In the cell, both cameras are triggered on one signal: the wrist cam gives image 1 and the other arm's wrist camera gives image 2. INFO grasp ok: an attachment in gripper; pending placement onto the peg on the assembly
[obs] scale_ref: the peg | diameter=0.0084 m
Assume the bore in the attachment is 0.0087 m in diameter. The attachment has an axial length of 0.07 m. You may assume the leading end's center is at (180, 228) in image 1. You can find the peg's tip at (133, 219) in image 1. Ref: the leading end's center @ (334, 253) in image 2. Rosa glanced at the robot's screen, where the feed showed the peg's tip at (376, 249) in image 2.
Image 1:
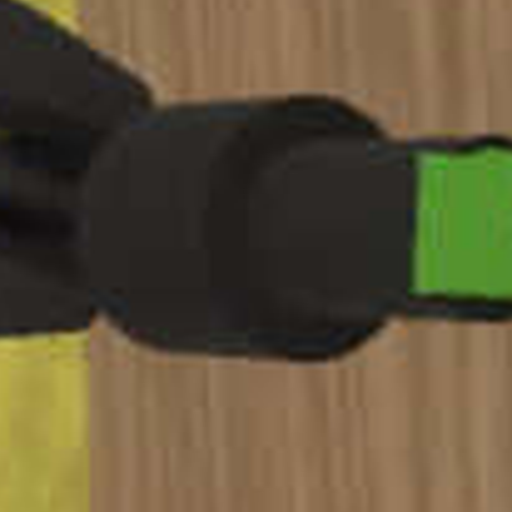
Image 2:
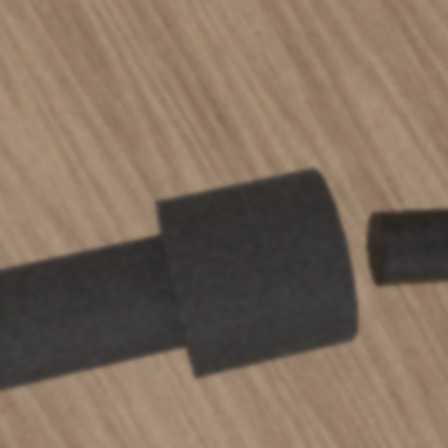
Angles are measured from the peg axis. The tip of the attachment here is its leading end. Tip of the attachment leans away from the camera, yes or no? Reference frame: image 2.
No
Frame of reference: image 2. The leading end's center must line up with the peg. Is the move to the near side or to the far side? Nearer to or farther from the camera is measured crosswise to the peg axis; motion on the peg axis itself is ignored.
near side
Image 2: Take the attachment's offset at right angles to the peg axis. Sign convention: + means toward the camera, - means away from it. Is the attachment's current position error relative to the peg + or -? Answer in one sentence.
The error is -.
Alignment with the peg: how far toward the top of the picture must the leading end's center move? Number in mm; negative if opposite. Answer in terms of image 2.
+0.3
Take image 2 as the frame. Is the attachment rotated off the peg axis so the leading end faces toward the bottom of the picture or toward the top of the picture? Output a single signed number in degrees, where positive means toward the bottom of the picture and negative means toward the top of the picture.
-9
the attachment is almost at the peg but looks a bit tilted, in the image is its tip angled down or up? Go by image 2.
its tip is angled up.
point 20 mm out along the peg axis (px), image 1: (253, 260)
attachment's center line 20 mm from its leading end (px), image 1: (330, 229)
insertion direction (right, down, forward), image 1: [-0.55, -0.16, 0.82]
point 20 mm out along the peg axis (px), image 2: (195, 259)
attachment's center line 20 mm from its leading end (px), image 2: (155, 294)
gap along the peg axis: 4.3 mm
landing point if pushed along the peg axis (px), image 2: (371, 251)
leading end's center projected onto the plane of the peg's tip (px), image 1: (155, 220)
